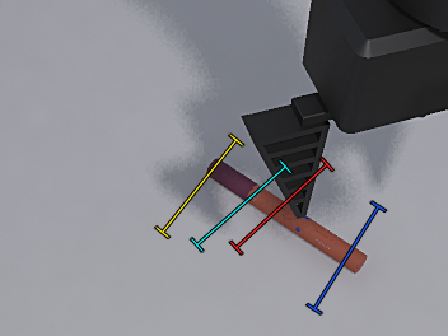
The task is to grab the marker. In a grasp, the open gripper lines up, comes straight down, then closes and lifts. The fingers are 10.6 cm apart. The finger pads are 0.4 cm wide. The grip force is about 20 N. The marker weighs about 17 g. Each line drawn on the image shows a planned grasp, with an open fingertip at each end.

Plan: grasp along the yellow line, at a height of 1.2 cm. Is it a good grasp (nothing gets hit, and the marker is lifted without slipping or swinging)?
No
